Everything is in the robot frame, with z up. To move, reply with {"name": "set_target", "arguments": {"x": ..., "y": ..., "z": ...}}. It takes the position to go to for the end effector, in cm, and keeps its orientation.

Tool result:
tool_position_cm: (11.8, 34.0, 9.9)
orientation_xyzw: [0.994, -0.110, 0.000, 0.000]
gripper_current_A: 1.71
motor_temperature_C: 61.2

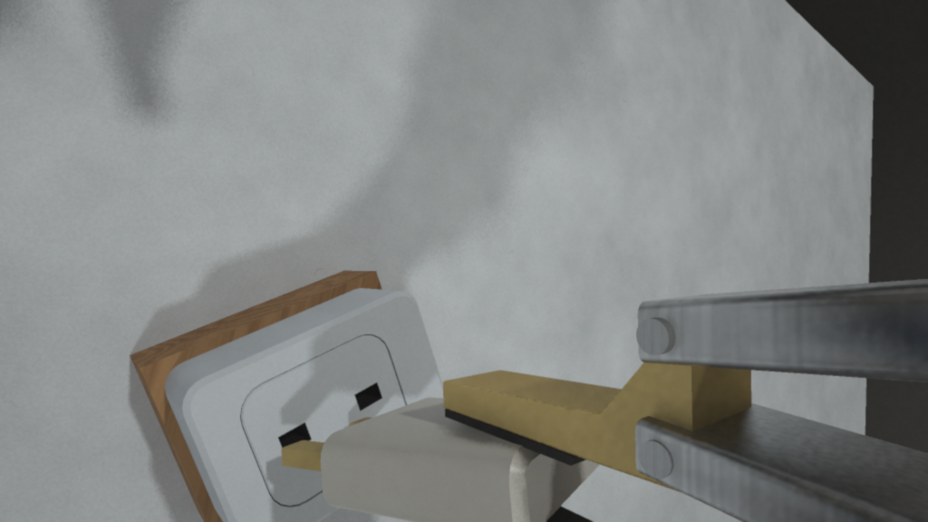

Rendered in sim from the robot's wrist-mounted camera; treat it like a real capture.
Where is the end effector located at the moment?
(11.8, 34.0, 9.9)
